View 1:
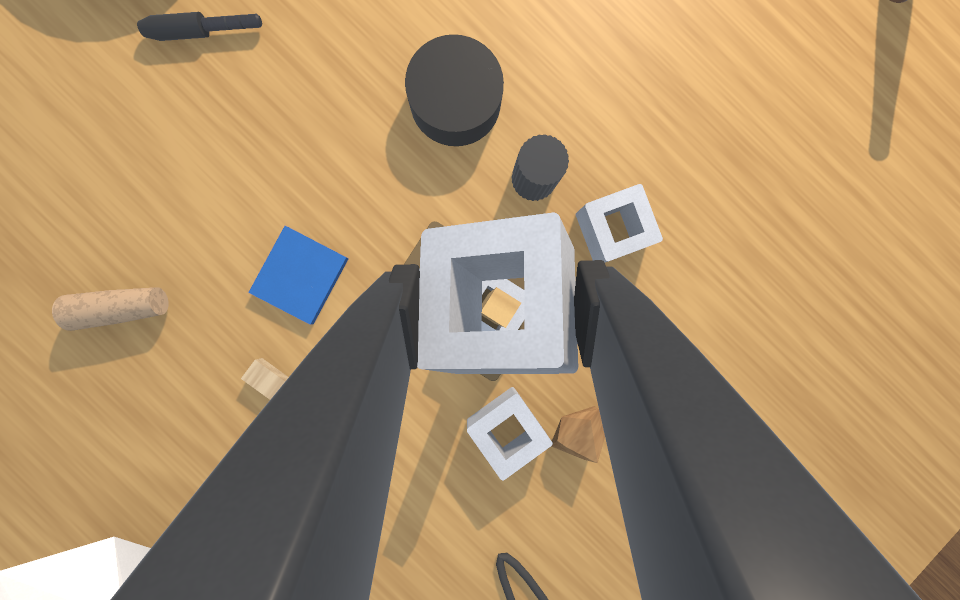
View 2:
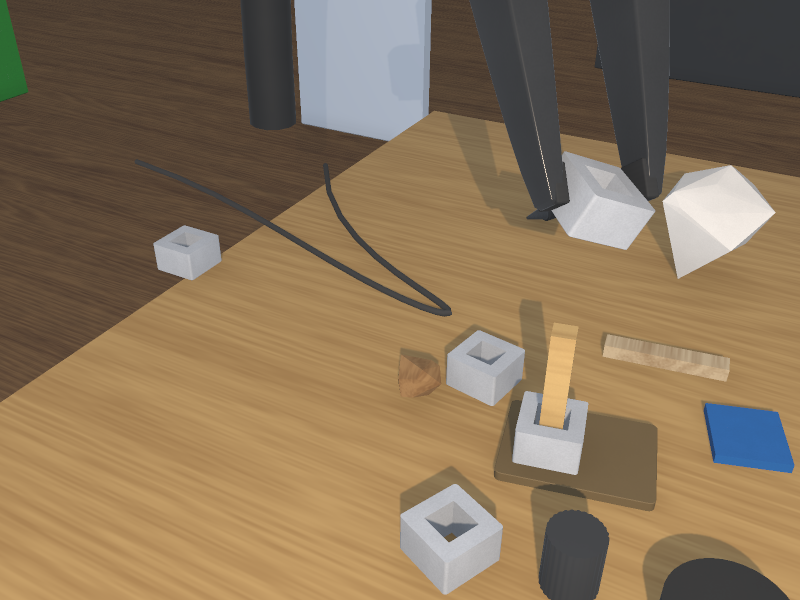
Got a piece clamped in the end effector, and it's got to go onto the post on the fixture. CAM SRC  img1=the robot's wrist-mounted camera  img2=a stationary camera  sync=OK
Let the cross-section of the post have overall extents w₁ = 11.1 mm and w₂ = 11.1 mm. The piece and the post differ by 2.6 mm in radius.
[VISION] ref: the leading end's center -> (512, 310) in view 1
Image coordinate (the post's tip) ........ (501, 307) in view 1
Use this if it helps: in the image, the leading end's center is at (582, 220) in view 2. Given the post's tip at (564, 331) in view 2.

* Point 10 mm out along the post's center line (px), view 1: (503, 307)
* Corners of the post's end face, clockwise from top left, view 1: (496, 287), (521, 302), (505, 328), (480, 312)
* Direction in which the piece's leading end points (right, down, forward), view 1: [0.34, 0.21, 0.92]
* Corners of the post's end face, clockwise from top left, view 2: (553, 322), (578, 326), (576, 340), (550, 336)
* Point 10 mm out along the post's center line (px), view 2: (567, 312)
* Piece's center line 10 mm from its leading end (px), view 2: (595, 201)
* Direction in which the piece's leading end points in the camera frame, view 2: [-0.41, 0.73, 0.55]
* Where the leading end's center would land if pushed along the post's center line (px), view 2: (566, 329)
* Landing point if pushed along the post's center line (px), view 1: (497, 310)

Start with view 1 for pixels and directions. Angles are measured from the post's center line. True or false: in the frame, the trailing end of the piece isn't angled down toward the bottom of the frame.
True

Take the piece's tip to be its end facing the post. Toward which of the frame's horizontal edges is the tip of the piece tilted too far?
Toward the bottom edge

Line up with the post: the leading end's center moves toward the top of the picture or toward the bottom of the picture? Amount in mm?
1.2 mm up

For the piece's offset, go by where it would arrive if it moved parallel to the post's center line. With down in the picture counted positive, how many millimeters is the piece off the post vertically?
1.2 mm

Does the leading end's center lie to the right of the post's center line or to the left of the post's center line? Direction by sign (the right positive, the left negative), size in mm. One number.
-1.4

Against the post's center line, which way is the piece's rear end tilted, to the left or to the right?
Left

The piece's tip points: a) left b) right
b

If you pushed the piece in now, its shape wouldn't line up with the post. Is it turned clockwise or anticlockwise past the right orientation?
It's turned anticlockwise past it.

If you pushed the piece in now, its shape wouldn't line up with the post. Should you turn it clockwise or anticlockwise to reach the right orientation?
Turn it clockwise.

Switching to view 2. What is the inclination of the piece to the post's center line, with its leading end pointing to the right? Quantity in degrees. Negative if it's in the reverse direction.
-24.3
